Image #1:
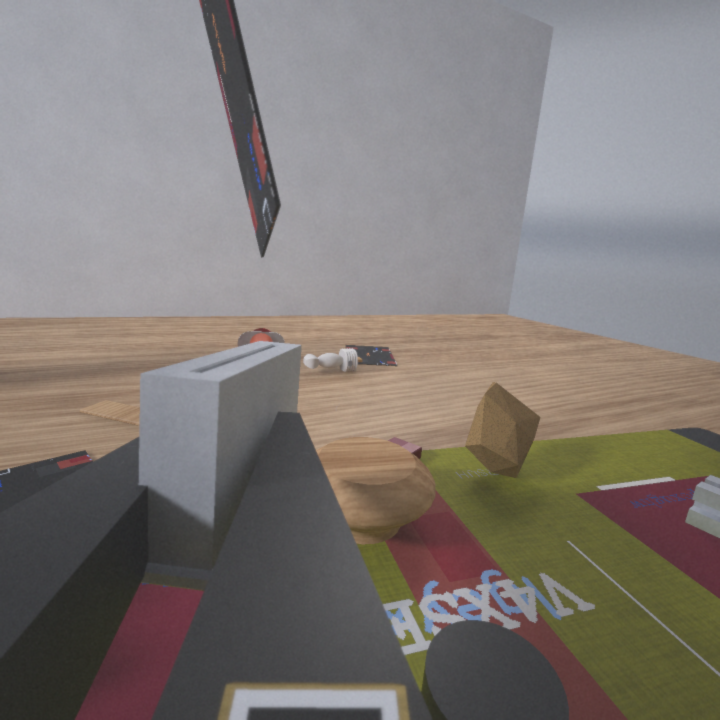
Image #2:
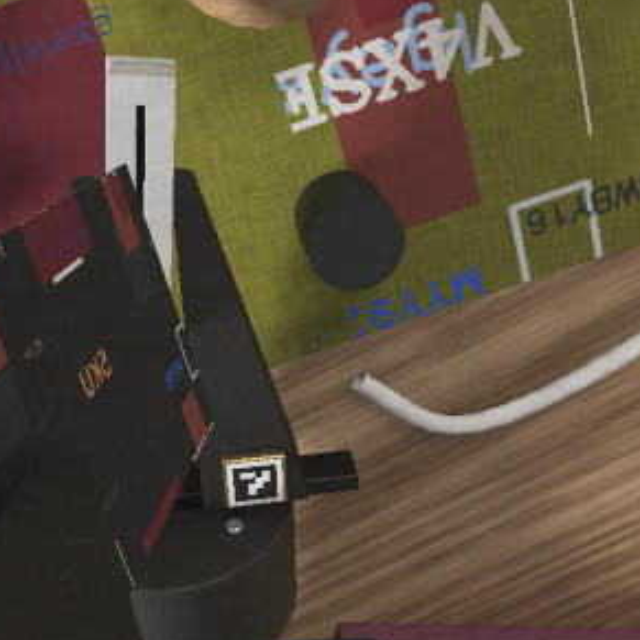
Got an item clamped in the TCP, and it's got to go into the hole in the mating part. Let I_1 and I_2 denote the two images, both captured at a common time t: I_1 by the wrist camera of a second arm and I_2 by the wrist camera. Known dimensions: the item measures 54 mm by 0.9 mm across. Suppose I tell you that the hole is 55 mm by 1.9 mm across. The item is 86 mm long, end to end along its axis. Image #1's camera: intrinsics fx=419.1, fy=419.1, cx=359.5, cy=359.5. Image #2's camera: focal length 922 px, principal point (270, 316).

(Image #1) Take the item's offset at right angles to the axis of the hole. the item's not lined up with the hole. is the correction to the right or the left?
to the left
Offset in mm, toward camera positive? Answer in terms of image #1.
7.3 mm
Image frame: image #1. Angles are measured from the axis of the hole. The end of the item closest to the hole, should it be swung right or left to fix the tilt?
It should be swung left.
